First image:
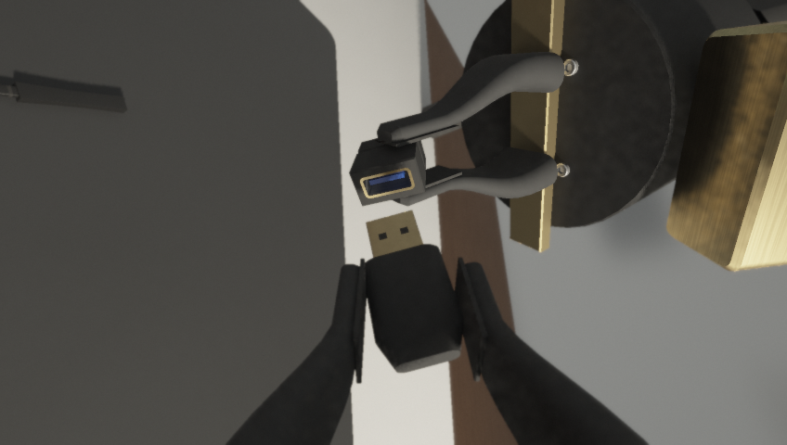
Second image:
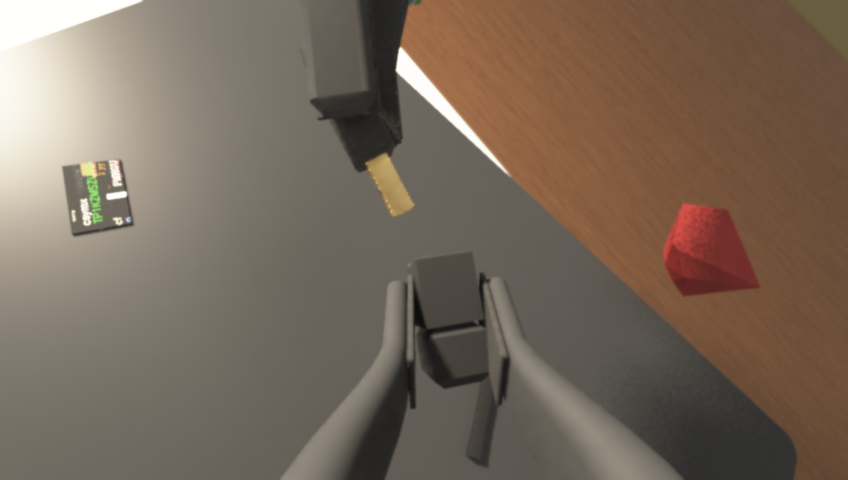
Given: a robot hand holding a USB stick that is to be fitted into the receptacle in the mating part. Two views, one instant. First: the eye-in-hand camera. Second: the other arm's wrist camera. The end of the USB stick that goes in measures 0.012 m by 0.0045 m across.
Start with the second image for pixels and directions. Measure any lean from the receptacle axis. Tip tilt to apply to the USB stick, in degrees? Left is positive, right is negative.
+19°
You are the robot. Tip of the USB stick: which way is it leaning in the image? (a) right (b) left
a
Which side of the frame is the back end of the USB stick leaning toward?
Left
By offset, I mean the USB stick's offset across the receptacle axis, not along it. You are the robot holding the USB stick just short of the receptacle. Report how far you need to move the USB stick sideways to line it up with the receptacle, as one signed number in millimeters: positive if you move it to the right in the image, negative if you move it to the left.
+5.0 mm
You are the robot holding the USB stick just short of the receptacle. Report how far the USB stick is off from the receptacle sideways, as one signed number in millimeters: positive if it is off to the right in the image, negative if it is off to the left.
-5.0 mm
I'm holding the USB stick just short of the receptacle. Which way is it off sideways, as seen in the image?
Left.
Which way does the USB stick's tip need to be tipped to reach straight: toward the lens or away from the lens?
Toward the lens, by 15°.
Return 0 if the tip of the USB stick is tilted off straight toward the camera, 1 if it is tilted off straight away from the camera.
1
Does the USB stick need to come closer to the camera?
No.
